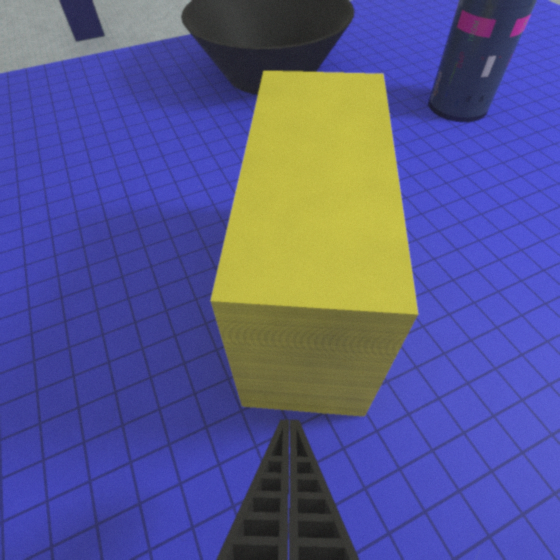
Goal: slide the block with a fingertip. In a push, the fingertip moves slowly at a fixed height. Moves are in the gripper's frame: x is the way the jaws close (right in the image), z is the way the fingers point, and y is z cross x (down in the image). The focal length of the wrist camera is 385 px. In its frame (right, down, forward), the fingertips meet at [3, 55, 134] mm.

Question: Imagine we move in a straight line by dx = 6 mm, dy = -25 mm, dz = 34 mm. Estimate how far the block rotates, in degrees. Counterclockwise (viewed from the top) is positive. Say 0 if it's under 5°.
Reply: 0

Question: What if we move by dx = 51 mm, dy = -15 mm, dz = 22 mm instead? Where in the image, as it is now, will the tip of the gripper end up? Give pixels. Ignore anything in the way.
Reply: [423, 370]

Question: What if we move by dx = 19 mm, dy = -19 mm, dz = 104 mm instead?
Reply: [323, 291]

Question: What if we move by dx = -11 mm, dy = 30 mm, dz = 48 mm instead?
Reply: [267, 422]

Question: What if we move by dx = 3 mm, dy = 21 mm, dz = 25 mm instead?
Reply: [296, 440]

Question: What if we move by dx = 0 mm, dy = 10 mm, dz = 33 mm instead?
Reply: [289, 405]

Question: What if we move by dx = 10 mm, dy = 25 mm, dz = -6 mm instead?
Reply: [317, 508]

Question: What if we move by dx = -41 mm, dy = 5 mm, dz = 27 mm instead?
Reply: [192, 402]

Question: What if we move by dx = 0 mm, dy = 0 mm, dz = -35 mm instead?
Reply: [288, 530]
